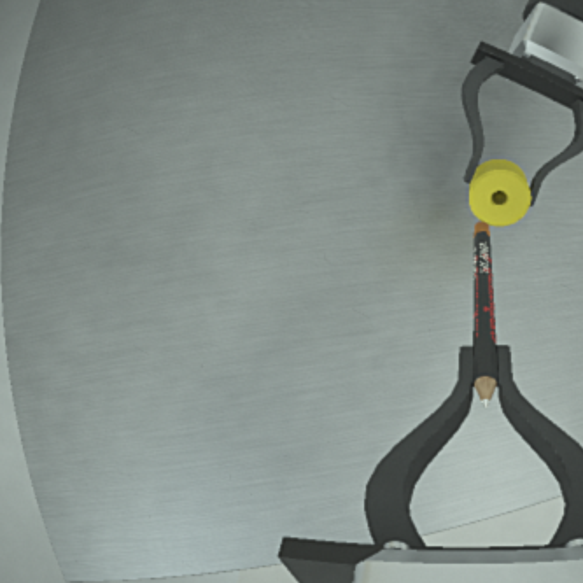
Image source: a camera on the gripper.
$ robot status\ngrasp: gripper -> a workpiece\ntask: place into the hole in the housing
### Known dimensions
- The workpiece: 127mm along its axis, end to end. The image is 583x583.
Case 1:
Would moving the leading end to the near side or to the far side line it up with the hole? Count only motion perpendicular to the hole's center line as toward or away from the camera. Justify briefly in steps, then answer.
Leading end at (481, 227), hole at (499, 198)
Gap along the axis ≈ 28.1 mm
Pushed straight in, it lands at (481, 206)
Its miss has a component of 6.6 px to the far side
Scale that way ≈ 1.62 px/mm
Offset = 6.6 / 1.62 = 4.1 mm
Answer: near side

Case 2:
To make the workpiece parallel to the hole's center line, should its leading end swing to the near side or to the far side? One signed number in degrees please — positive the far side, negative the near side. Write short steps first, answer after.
If it were straight, the workpiece would be seen about 25° from end-on
It's seen about 24° from end-on
Its back end leans 25 - 24 = 1° to the near side, so its leading end points to the far side
Answer: -1

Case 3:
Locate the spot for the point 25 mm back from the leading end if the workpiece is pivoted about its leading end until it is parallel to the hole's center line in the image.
(482, 250)

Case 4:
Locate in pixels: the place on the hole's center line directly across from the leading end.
(501, 218)
